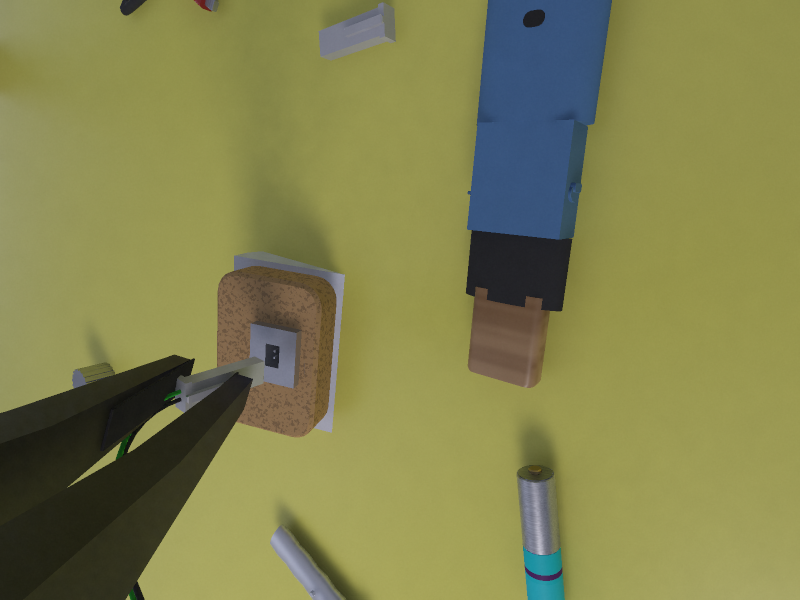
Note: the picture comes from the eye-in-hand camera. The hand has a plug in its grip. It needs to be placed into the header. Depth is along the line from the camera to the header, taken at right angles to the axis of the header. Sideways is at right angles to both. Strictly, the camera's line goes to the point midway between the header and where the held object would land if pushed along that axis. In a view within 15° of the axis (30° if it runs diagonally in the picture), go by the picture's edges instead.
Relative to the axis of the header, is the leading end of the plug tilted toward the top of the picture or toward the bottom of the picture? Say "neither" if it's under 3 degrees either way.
Down

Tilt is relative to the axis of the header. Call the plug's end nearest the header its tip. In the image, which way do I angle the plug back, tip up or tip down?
Tip up

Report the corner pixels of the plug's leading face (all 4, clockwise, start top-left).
(255, 356), (265, 361), (264, 383), (254, 378)

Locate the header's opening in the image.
(272, 356)

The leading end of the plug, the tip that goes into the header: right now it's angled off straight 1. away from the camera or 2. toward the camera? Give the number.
2

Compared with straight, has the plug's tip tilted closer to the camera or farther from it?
Closer to the camera.

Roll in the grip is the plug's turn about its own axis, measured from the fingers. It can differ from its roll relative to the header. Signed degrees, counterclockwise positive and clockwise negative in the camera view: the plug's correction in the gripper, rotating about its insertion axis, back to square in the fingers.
-14.0°

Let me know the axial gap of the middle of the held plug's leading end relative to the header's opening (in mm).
11 mm

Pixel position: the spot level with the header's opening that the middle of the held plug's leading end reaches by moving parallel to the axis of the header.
(276, 358)

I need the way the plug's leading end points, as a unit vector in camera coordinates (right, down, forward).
[0.59, -0.15, 0.79]

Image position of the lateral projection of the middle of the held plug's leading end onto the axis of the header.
(255, 366)

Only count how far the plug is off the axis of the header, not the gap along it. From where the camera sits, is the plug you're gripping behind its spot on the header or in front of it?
In front

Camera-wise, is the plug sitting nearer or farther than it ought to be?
nearer

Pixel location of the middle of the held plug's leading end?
(259, 369)

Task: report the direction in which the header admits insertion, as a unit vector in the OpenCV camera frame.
[0.27, -0.22, 0.94]

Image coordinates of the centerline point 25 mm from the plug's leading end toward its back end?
(188, 392)

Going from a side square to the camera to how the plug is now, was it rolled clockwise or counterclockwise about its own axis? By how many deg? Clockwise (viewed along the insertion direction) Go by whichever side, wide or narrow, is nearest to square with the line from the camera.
Clockwise, 30.9 degrees

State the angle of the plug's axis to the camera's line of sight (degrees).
55.6 degrees

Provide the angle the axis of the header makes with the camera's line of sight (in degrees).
36.5 degrees

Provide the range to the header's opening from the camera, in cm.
17.6 cm

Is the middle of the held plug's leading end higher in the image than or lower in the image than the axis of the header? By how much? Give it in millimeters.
Lower, 2 mm

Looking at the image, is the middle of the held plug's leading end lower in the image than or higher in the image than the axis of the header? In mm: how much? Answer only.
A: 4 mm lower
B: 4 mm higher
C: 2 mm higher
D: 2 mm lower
D
